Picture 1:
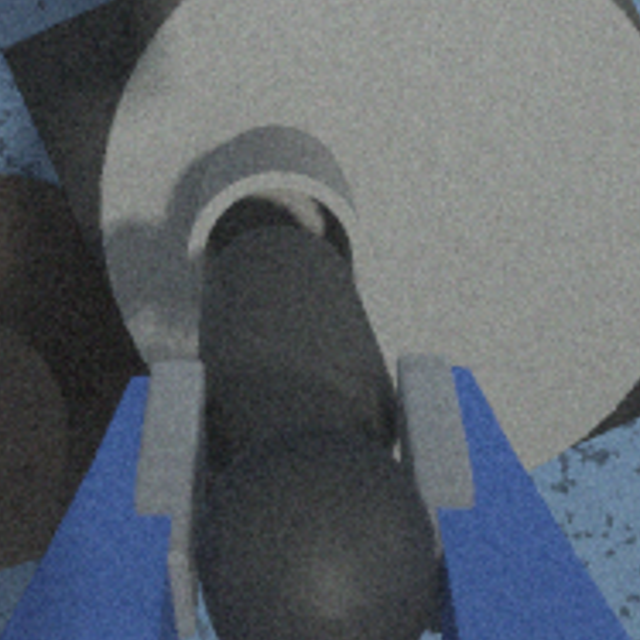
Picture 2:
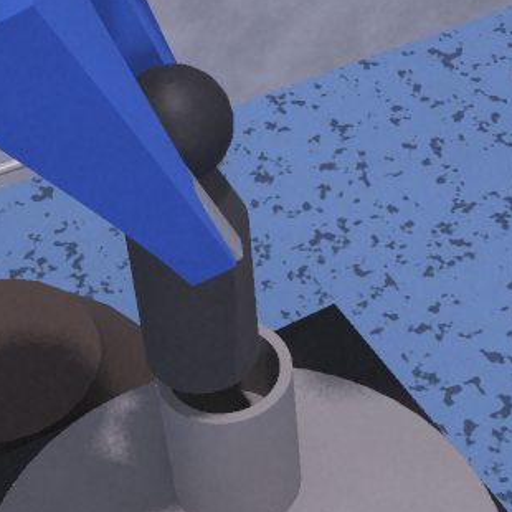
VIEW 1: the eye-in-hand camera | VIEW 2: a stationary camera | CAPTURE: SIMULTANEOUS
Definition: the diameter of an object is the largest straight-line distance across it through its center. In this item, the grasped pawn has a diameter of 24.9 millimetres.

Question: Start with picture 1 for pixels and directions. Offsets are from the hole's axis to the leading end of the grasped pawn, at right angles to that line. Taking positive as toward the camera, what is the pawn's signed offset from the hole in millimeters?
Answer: -3.9 mm
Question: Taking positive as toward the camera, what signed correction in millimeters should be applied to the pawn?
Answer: +3.9 mm
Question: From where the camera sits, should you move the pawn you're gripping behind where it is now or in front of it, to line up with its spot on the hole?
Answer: In front
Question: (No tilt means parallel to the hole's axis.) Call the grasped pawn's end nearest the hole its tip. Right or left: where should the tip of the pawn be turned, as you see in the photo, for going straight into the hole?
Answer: right
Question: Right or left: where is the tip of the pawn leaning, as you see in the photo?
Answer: left
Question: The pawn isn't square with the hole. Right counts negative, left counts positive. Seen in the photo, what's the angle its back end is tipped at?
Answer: -2°
